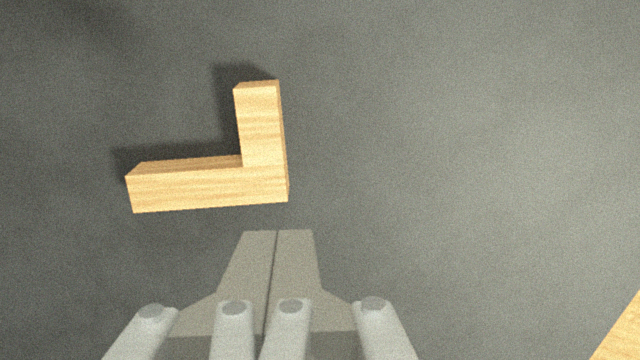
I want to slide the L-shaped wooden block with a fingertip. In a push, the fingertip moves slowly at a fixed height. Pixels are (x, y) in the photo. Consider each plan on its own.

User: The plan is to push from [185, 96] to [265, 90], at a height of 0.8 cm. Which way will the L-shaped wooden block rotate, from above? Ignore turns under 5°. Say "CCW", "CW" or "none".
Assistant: CW

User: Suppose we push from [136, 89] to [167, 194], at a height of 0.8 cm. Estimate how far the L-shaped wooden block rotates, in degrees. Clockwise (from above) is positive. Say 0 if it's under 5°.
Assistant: -25

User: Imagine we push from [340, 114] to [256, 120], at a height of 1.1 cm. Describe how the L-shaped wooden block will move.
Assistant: It slides, and turns counterclockwise by about 15° (seen from above).

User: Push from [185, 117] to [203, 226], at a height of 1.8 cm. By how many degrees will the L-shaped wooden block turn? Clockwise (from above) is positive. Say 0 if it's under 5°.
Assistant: -29

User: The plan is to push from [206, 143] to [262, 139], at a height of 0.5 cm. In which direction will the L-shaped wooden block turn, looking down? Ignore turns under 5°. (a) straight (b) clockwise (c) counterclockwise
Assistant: b

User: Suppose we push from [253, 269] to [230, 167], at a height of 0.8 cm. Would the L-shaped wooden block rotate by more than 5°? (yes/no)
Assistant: no
